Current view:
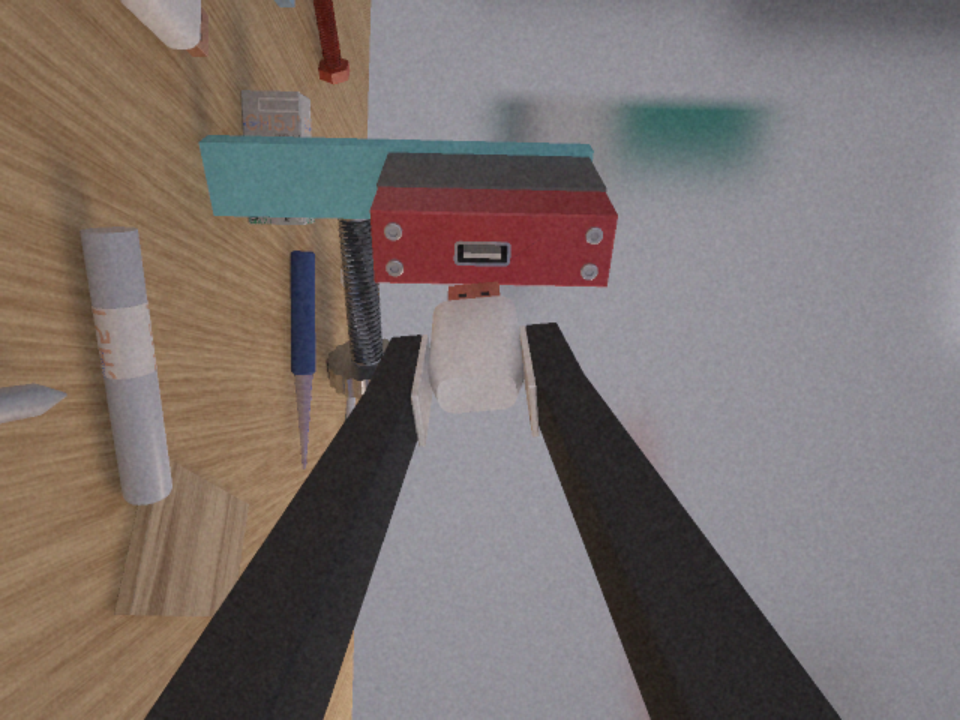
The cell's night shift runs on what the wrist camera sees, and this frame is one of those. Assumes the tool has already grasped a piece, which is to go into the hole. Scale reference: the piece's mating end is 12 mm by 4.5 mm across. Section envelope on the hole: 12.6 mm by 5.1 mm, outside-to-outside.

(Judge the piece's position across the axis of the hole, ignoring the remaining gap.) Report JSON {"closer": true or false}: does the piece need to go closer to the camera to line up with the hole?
{"closer": true}
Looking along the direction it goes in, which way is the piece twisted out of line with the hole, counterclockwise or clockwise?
It's twisted 7° counterclockwise out of line.
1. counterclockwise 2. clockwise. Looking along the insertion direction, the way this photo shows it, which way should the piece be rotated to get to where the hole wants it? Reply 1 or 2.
2
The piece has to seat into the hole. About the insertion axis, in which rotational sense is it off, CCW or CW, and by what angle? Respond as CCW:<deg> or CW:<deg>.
CCW:7
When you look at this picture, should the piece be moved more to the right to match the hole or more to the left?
right
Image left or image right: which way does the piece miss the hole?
Image left
